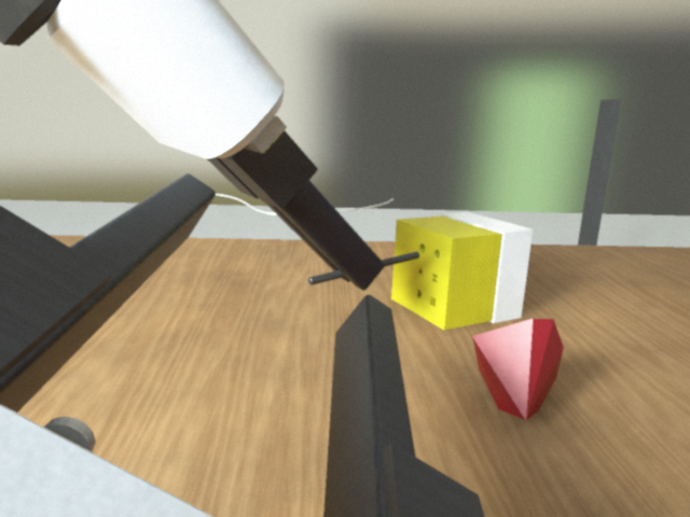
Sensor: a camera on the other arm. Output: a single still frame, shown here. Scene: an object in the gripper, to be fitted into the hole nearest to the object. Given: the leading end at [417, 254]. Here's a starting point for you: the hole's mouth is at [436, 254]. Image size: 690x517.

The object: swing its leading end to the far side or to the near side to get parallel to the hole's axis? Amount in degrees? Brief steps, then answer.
If it were straight, the object would be seen about 55° from end-on
It's seen about 53° from end-on
Its rear end leans 55 - 53 = 2° to the near side, so its leading end points to the far side
Answer: 2° to the near side
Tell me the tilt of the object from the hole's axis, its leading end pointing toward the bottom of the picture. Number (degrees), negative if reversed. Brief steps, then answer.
Leading end at [417, 254]
50 mm back along its center line: [341, 273]
If it were straight, that would be at [337, 263]
The difference has a component of 10.3 px toward the bottom of the picture
At about 1.96 px/mm, that's 10.3 / 1.96 = 5.3 mm
Its rear end leans asin(5.3 / 50) = 6° that way, so its leading end points toward the top of the picture
Answer: -6
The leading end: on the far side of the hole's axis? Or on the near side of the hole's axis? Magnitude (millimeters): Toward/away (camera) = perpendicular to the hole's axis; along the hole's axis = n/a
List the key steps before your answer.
Leading end at [417, 254], hole at [436, 254]
Gap along the axis ≈ 13.2 mm
Pushed straight in, it lands at [437, 252]
Its miss has a component of 0.3 px to the near side
Scale that way ≈ 1.07 px/mm
Offset = 0.3 / 1.07 = 0.3 mm
Answer: 0.3 mm to the near side
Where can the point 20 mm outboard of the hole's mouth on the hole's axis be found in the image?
[407, 257]
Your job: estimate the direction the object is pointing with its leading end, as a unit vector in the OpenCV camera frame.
[0.85, -0.20, 0.50]
